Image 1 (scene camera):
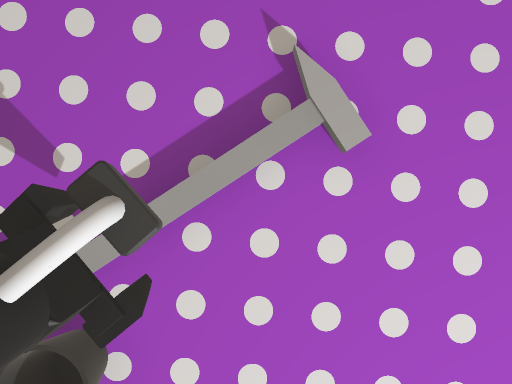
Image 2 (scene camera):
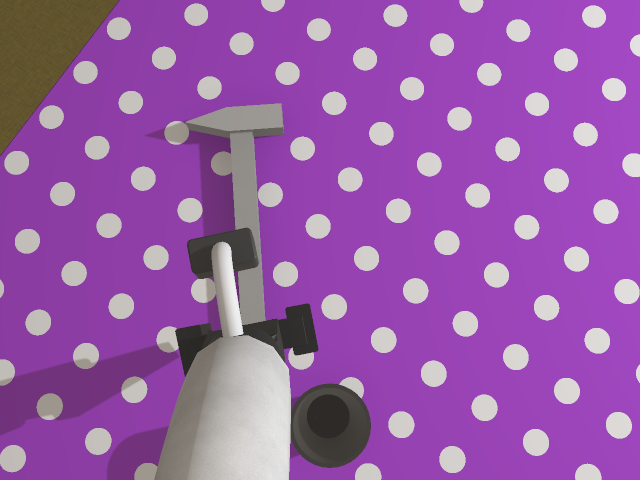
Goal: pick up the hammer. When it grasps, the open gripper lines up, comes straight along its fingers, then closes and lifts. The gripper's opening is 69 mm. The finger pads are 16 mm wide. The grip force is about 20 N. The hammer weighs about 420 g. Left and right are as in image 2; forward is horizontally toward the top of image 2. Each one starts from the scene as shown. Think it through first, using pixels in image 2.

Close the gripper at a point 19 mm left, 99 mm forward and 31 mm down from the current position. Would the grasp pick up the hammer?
Open fingertips: [199, 227] and [270, 213]
Their height above the table: 34 mm
Way in: clear.
Between the pads: nothing. They close 14 mm short of it.
Answer: No

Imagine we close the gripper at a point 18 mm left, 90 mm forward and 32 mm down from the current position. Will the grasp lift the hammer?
Open fingertips: [200, 237] and [271, 223]
Their height above the table: 33 mm
Way in: clear.
Between the pads: nothing. They close 13 mm short of it.
Answer: No.
